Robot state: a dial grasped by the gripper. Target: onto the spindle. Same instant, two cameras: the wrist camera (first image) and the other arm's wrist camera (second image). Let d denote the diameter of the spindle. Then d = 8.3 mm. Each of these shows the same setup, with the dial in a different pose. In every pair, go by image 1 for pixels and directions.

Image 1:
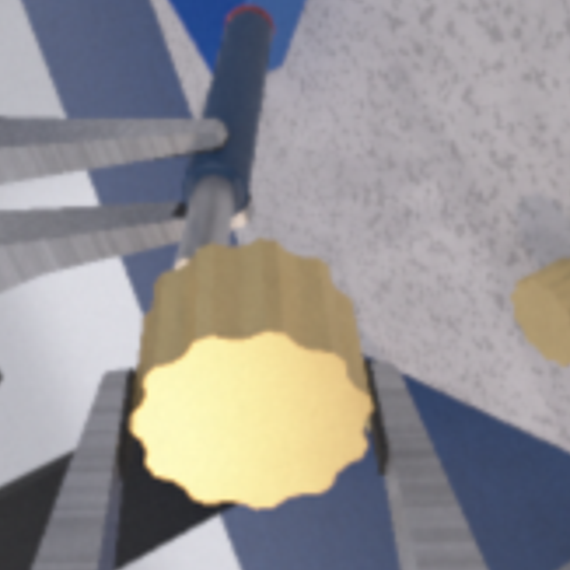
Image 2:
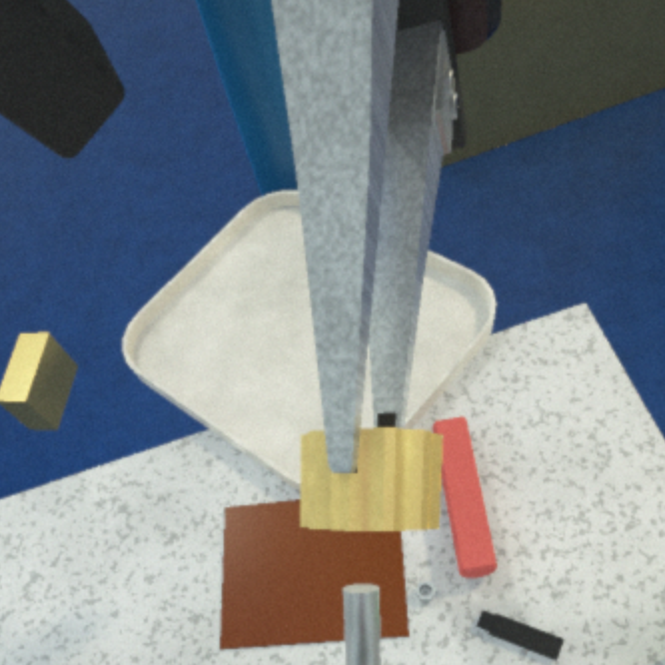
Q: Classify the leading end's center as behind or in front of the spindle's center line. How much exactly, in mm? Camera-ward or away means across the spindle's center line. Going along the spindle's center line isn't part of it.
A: 1.9 mm in front
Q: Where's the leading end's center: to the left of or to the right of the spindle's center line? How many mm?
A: 9.4 mm right
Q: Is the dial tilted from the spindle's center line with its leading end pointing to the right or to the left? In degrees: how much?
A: 5.8° left
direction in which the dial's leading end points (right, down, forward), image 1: [0.00, -0.51, 0.86]

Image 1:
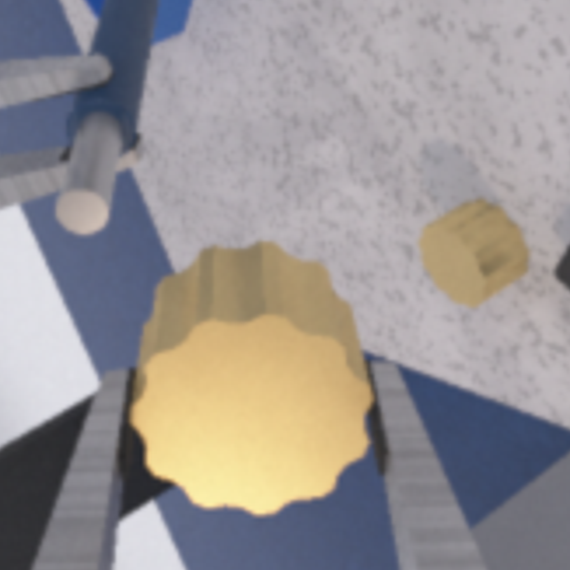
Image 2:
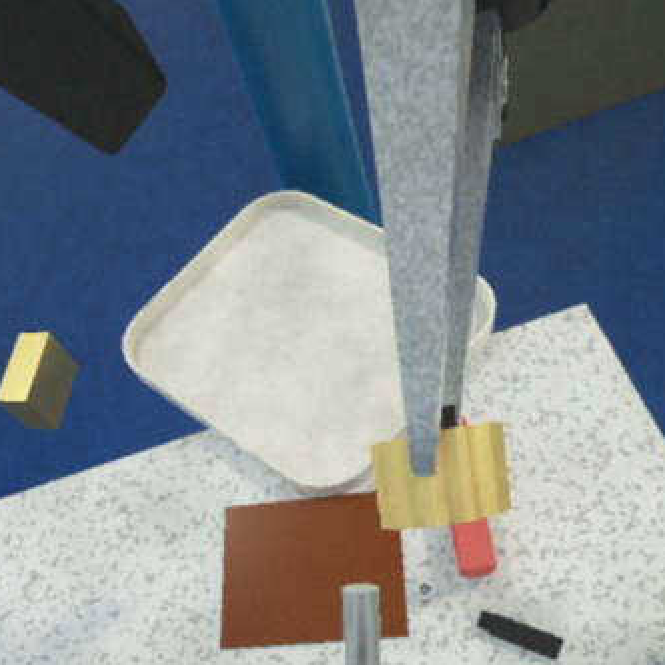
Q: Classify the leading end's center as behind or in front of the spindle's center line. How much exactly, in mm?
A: 11.6 mm behind
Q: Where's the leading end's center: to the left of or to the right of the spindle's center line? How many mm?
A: 27.9 mm right
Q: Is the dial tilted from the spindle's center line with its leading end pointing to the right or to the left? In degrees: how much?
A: 1.2° right
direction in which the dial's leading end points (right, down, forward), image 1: [0.01, -0.38, 0.92]

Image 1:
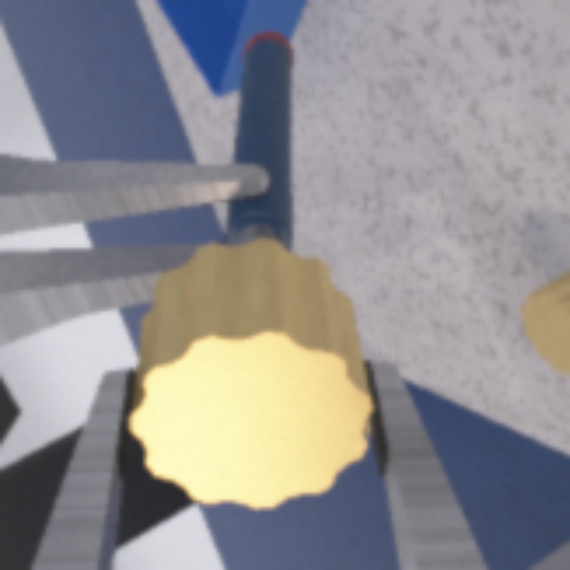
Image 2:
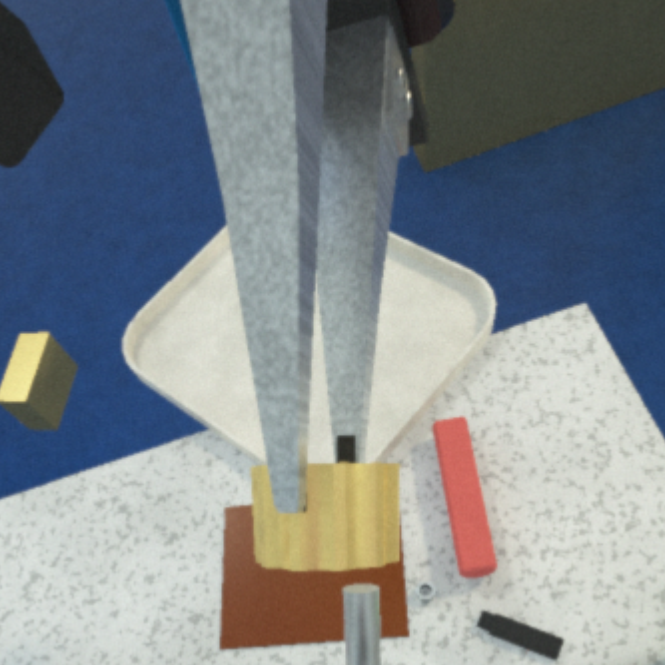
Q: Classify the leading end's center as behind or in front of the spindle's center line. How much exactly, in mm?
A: 7.5 mm in front
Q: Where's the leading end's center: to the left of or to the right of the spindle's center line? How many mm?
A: 0.8 mm left
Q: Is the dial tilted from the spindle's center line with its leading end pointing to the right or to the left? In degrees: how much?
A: 3.6° left
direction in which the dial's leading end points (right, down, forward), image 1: [0.00, -0.51, 0.86]

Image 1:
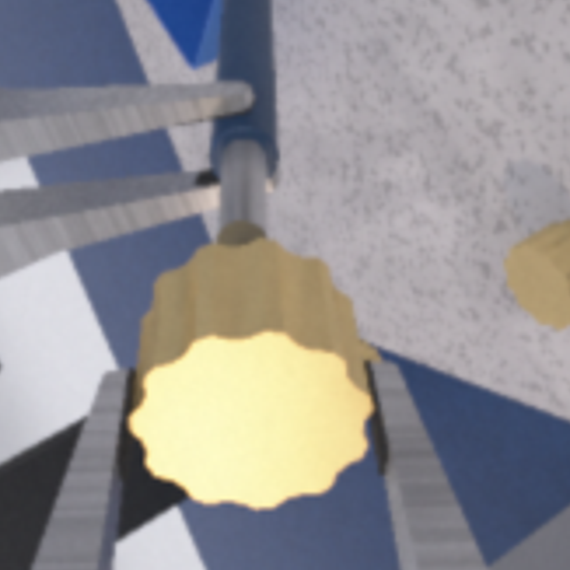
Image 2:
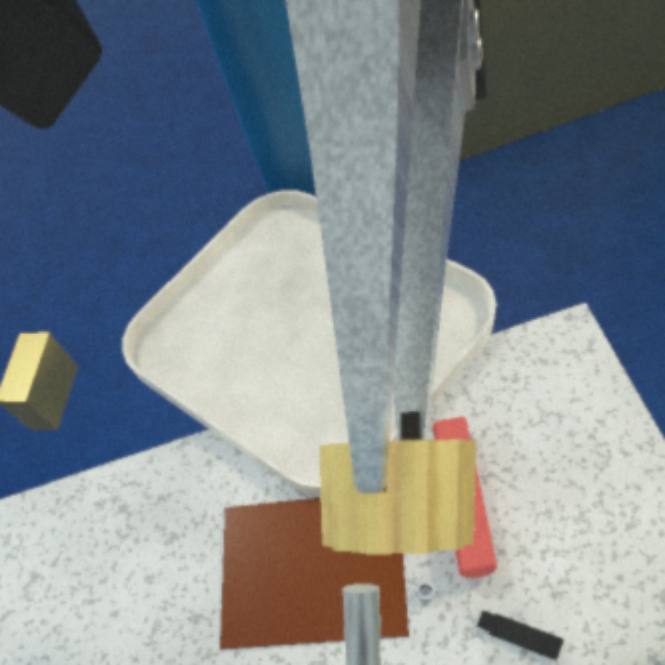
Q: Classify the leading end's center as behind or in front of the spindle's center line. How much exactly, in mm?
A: 8.3 mm behind
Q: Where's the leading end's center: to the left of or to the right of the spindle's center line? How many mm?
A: 1.2 mm right
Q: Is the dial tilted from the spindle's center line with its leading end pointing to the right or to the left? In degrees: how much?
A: 1.7° left
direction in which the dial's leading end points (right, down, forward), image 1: [0.00, -0.51, 0.86]

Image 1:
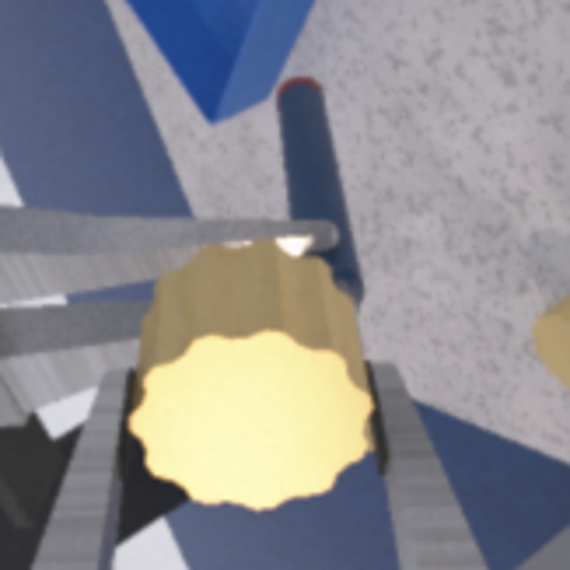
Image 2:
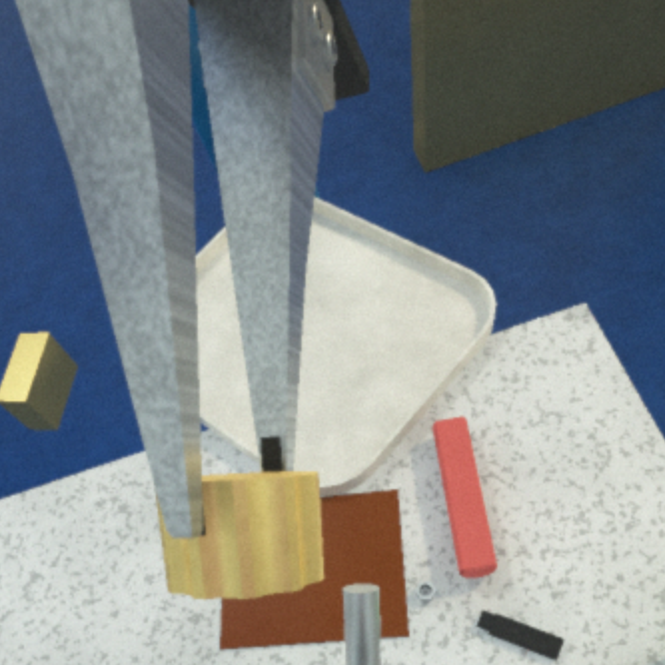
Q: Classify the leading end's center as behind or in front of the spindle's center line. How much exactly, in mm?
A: 21.0 mm in front
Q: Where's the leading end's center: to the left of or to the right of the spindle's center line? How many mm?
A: 14.8 mm left
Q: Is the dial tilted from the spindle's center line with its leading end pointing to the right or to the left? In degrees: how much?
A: 0.1° right
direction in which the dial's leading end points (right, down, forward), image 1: [0.00, -0.50, 0.87]
